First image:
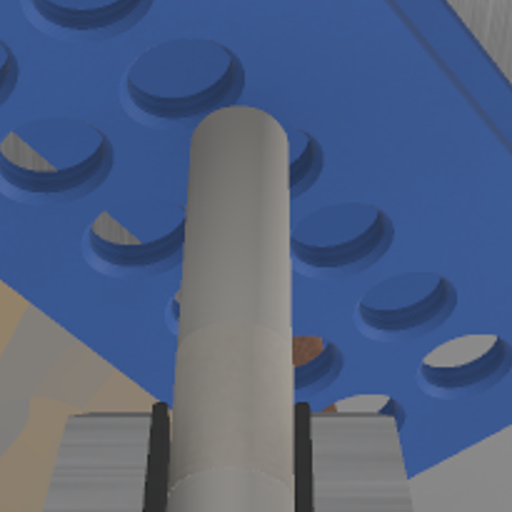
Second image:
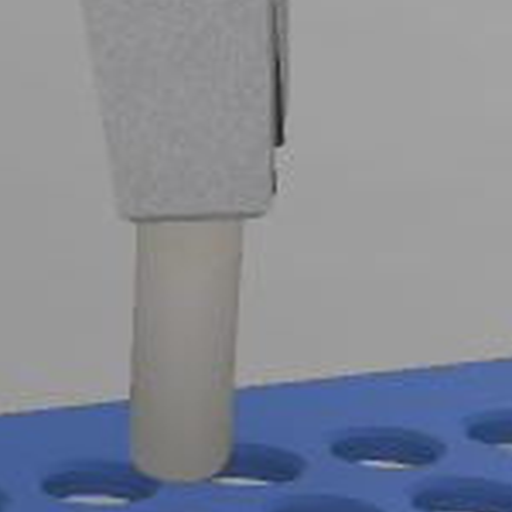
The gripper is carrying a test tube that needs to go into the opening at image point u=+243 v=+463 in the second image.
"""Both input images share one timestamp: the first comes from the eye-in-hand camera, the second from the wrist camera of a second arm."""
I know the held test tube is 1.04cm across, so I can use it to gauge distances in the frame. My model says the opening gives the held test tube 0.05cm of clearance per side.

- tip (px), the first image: (239, 136)
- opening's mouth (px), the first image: (265, 168)
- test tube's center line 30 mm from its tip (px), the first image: (232, 423)
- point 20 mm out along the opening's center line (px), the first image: (299, 338)
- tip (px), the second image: (178, 459)
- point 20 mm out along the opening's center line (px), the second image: (254, 277)
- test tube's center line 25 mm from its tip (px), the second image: (189, 238)
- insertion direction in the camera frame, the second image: [-0.02, 0.94, 0.34]
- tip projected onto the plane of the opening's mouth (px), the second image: (177, 467)
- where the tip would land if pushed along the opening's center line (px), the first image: (238, 129)
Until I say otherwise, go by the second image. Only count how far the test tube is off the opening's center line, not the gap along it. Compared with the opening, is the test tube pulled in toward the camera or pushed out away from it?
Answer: Pulled in
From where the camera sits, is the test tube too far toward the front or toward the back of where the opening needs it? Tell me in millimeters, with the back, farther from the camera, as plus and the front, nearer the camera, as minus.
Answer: -2.6 mm
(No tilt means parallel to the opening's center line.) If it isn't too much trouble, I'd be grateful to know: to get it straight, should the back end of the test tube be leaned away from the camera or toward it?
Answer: Away
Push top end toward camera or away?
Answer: away
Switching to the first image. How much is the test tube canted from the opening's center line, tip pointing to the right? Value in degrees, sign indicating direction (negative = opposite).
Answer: 9.5
